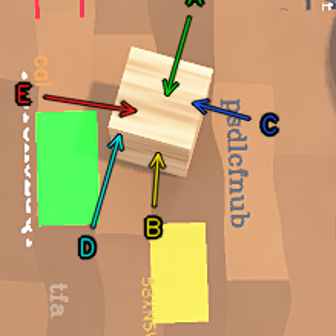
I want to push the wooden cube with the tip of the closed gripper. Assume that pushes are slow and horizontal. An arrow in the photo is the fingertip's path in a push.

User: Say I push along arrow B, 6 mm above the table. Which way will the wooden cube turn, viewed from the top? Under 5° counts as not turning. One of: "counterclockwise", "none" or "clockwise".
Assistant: none

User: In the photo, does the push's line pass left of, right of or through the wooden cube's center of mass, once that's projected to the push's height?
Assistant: Through it

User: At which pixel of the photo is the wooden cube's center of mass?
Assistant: (160, 116)

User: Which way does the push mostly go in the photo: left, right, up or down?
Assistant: up

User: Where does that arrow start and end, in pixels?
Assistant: From (154, 205) to (158, 154)
